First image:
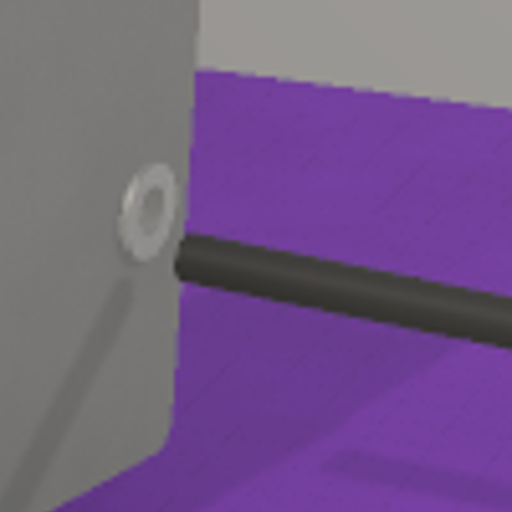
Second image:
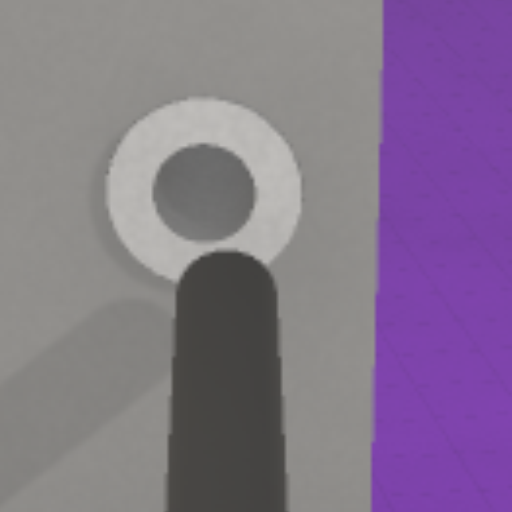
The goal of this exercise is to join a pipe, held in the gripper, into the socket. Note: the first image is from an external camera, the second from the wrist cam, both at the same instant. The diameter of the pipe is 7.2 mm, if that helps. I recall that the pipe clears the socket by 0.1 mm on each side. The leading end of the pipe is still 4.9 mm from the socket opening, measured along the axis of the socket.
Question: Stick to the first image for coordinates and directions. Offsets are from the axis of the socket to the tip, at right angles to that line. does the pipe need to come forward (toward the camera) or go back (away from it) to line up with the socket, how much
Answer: forward, 3.7 mm
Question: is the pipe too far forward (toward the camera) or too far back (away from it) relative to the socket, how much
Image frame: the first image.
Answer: too far back, 3.7 mm
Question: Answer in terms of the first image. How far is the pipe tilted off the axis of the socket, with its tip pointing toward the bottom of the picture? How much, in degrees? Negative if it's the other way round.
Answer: +1
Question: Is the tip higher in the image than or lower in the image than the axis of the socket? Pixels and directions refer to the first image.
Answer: lower
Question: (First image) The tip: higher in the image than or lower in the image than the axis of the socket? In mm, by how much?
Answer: lower, 5.2 mm
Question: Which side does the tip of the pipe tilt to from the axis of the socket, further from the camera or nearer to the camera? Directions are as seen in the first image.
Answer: nearer
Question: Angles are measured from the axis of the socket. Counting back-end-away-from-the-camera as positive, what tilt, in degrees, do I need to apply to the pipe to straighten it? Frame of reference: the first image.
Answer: -2 degrees
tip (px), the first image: [185, 256]
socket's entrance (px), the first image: [152, 211]
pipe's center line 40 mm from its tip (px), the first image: [448, 310]
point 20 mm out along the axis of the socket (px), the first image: [278, 238]
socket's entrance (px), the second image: [204, 193]
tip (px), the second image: [226, 297]
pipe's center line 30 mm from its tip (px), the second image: [226, 463]
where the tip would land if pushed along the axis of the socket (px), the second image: [229, 275]
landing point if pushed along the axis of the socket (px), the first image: [155, 250]
